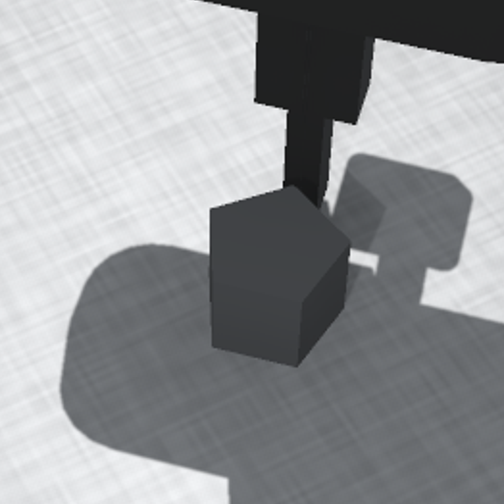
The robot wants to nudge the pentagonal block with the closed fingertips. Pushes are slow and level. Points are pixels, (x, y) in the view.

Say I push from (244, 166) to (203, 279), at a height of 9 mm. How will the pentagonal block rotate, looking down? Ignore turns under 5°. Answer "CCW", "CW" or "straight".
CCW
